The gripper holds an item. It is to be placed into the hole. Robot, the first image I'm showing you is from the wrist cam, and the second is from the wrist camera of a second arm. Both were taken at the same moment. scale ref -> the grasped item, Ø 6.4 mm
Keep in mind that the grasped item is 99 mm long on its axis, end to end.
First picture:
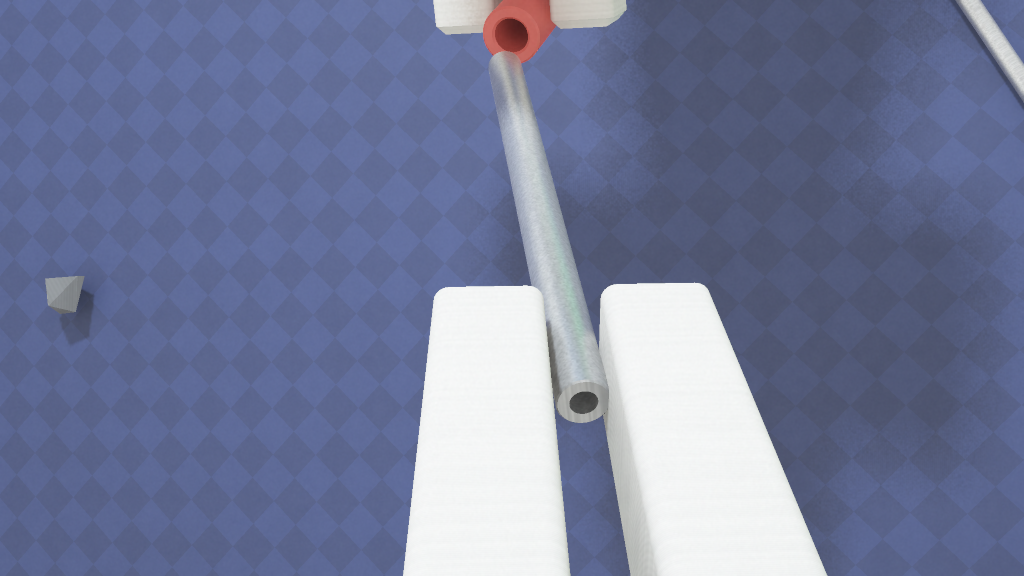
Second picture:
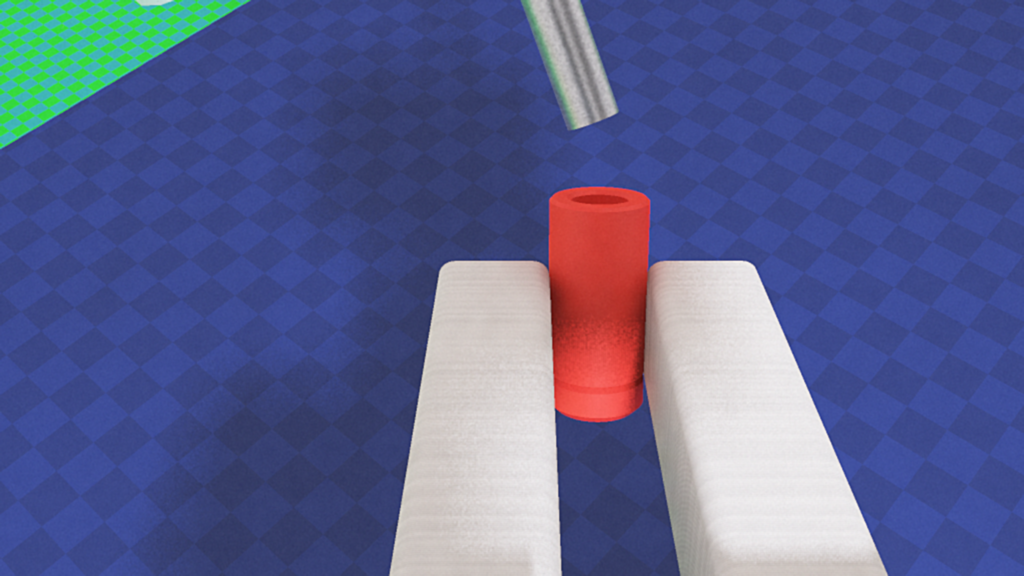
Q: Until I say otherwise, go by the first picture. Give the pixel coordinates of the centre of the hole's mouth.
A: (510, 36)
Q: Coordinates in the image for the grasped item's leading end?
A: (504, 67)
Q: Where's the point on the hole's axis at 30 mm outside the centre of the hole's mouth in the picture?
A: (463, 91)
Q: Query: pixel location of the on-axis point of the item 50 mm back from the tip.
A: (534, 193)
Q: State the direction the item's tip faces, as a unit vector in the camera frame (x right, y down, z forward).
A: [-0.11, -0.56, 0.82]
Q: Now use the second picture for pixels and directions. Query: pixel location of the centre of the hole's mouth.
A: (599, 197)
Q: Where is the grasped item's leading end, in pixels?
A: (593, 120)
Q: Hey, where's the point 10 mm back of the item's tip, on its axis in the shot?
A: (564, 38)
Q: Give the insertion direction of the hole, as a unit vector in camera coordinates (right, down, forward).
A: [0.00, 0.95, 0.30]
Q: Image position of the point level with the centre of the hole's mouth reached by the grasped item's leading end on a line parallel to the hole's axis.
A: (592, 190)
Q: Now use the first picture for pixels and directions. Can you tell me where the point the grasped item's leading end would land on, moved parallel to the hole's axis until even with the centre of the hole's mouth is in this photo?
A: (516, 52)
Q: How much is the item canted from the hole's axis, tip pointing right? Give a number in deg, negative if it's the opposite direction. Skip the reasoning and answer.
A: -21
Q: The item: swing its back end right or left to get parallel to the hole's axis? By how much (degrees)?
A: Left, 21 degrees
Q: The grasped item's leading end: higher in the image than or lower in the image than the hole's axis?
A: Lower
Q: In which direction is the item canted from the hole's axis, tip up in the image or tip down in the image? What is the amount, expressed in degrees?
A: Up, 2 degrees
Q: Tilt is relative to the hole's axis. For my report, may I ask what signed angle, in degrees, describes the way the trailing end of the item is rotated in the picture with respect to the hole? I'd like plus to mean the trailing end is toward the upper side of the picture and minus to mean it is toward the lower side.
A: -2°
